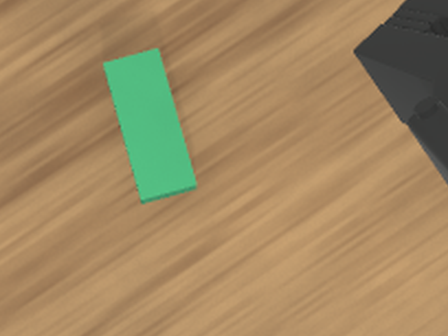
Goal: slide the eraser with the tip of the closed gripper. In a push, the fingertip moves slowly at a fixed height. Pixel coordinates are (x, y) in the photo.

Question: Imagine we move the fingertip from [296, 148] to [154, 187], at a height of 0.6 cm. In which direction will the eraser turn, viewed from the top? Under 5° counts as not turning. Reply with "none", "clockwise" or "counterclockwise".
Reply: clockwise
